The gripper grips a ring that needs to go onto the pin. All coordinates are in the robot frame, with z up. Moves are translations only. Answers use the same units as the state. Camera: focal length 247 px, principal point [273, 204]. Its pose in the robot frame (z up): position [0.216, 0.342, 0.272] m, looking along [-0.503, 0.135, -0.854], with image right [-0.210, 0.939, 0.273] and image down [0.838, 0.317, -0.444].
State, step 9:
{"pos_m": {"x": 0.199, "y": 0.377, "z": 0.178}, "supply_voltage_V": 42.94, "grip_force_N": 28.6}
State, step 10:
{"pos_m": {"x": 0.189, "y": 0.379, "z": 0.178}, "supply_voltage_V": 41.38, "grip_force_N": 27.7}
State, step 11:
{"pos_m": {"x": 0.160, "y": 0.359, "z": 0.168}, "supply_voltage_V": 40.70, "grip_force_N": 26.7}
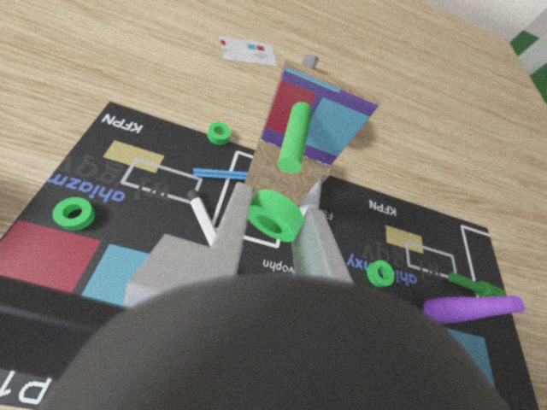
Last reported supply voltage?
40.70 V
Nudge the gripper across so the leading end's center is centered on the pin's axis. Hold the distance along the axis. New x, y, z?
{"x": 0.160, "y": 0.359, "z": 0.168}
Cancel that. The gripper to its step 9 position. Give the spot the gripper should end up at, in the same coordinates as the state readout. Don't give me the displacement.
{"x": 0.199, "y": 0.377, "z": 0.178}
